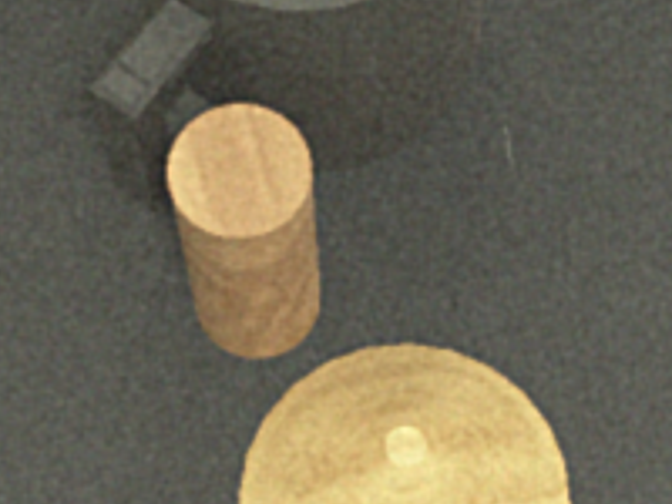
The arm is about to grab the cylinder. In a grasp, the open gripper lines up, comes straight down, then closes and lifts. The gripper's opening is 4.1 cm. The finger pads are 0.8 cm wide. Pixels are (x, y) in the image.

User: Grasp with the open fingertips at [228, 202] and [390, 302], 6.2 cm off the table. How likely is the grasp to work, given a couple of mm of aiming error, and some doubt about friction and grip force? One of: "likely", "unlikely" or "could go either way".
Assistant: unlikely
